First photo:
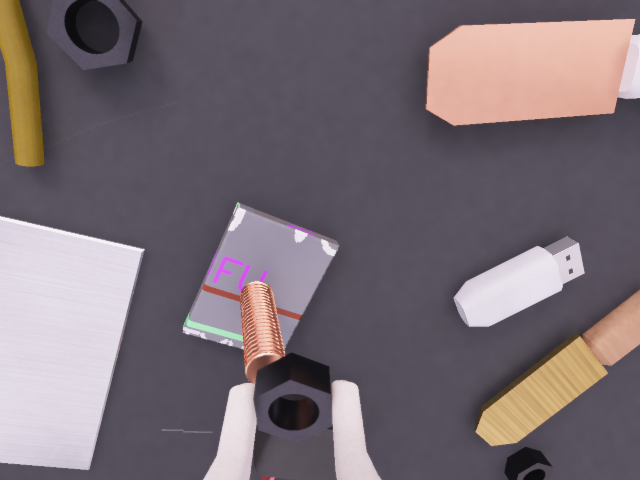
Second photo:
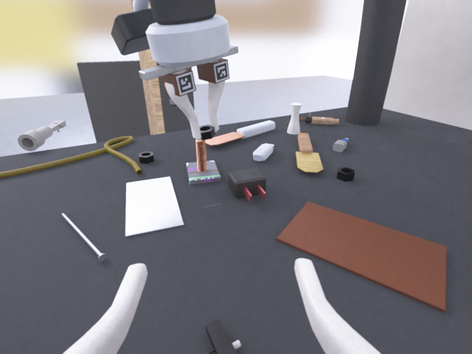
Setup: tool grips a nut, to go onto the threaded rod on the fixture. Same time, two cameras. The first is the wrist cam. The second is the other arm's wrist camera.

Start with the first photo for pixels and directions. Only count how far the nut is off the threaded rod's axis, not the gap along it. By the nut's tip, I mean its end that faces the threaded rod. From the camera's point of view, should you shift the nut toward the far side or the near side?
The near side

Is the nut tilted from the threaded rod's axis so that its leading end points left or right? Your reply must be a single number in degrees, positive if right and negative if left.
10

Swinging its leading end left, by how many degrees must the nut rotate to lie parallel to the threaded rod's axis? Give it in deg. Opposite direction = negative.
10

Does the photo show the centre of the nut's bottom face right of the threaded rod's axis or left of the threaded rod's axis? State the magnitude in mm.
right, 6 mm

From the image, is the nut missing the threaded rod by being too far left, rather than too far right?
No
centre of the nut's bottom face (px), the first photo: (294, 383)
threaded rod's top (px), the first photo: (266, 370)
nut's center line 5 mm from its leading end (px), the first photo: (294, 399)
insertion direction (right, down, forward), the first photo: [-0.19, -0.40, 0.89]
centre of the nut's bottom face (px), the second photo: (206, 136)
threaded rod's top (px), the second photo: (200, 140)
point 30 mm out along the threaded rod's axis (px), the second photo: (198, 109)
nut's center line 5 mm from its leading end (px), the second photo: (205, 131)
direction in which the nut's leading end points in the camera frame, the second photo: [0.10, 0.80, 0.59]
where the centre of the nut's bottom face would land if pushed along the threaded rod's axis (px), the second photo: (206, 139)
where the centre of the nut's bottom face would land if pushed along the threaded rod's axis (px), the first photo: (292, 373)

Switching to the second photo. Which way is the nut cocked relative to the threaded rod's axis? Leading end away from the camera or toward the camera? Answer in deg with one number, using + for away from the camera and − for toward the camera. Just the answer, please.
8

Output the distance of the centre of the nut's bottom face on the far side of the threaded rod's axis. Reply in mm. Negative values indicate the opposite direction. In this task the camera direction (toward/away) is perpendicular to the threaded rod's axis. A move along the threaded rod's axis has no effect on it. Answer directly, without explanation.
2
